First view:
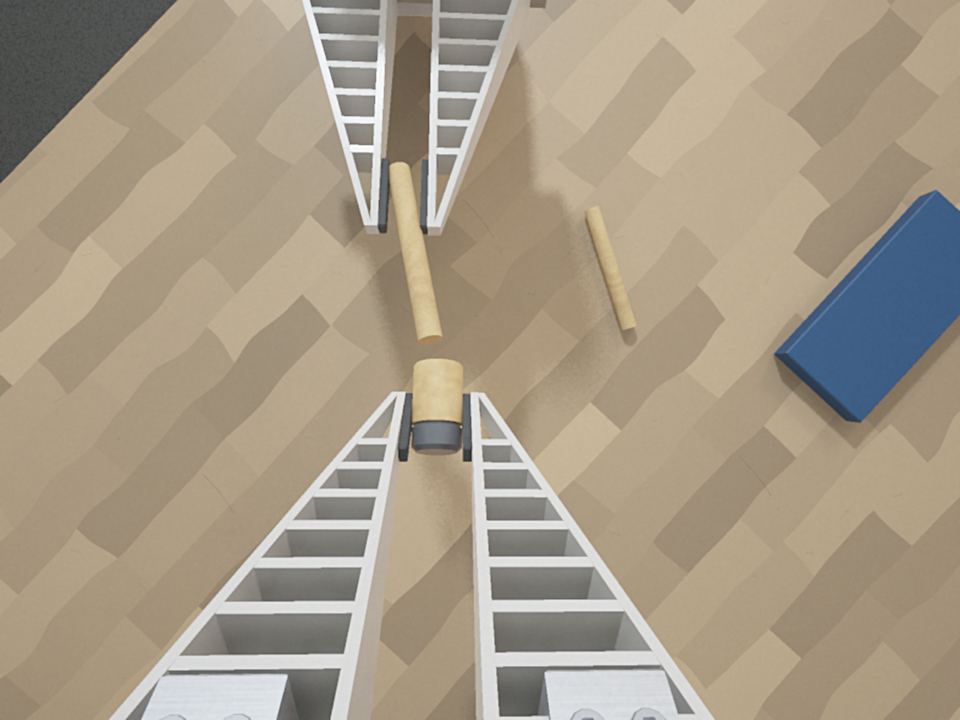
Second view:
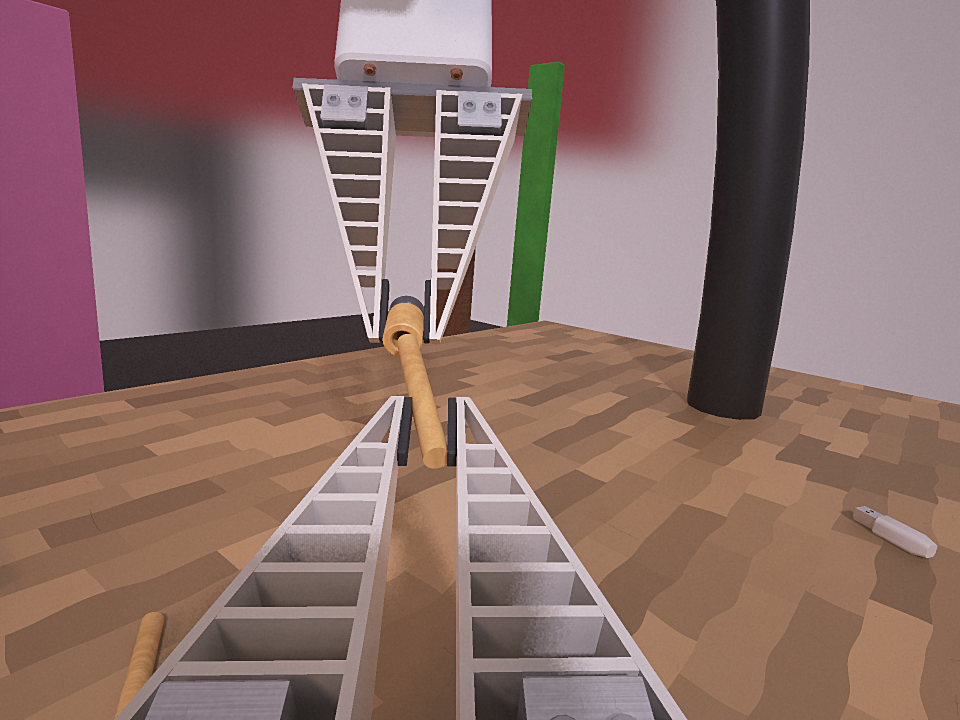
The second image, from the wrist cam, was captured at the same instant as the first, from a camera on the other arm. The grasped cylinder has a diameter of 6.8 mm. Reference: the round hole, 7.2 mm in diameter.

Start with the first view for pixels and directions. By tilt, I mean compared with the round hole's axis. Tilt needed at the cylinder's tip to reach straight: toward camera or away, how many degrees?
Away, 2°

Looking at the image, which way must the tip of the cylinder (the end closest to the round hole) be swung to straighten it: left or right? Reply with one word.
left

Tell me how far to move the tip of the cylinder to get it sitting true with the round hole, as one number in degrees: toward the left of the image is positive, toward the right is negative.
11°

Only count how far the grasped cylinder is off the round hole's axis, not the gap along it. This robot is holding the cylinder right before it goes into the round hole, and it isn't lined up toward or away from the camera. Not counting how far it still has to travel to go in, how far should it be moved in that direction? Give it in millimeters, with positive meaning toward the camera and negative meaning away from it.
-3.0 mm

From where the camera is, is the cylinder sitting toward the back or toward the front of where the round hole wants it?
front

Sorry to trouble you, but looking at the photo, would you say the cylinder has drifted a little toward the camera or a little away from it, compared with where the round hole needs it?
toward

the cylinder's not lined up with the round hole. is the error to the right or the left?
to the left

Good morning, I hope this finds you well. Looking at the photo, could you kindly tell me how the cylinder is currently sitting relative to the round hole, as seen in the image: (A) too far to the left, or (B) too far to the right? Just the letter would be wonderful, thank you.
A
